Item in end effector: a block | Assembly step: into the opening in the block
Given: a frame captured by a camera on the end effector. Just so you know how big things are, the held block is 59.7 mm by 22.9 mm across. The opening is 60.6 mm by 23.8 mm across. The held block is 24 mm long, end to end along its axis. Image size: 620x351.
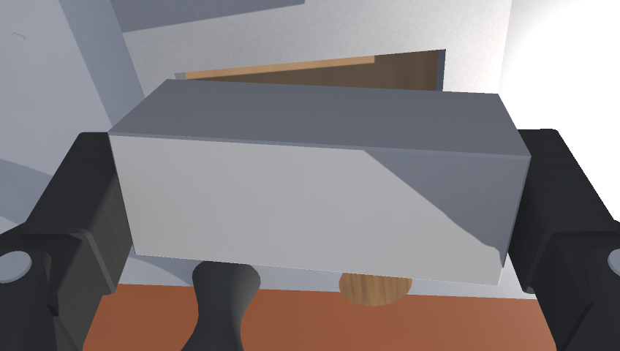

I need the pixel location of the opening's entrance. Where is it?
(312, 107)
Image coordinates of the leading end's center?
(325, 142)
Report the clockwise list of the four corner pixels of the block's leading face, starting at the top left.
(167, 78), (497, 92), (475, 203), (183, 183)
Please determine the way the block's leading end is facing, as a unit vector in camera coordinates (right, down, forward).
[0.13, -0.50, 0.86]
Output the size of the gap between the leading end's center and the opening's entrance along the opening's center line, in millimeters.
24 mm
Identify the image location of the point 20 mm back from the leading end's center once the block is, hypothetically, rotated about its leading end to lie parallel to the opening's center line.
(327, 215)
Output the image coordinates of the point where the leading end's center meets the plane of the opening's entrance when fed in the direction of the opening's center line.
(323, 81)
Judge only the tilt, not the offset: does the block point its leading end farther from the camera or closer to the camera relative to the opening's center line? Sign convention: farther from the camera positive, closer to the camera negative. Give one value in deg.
10
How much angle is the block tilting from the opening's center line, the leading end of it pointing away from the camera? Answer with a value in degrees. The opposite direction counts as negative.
10
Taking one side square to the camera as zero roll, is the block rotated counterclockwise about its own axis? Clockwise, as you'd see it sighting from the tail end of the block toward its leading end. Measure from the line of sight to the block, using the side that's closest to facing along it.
yes
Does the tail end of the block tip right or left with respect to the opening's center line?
left
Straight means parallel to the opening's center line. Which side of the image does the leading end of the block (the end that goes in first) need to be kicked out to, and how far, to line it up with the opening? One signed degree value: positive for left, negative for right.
7°
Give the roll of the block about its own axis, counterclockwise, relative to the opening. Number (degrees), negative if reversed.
-5
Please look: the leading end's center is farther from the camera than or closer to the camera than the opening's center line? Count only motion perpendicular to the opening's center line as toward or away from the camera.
closer
